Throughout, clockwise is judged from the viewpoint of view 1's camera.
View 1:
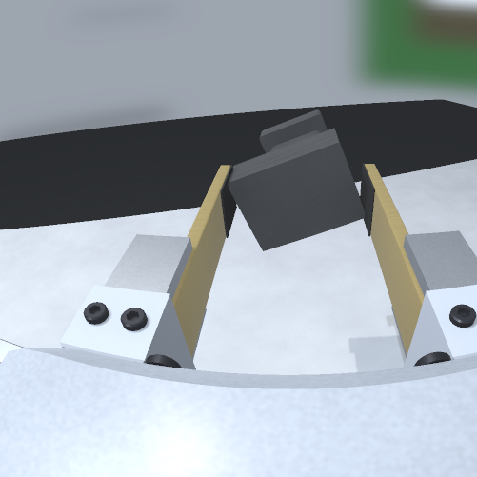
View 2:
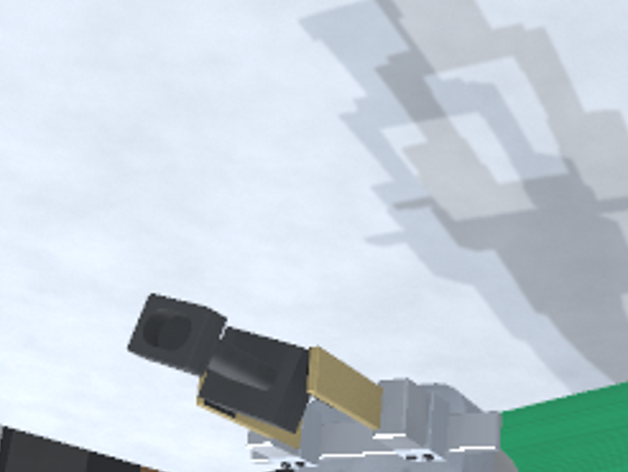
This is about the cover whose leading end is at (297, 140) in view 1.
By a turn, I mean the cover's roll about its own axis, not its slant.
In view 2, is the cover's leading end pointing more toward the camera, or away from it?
Toward
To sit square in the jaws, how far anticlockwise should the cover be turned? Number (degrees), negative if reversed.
-21.0
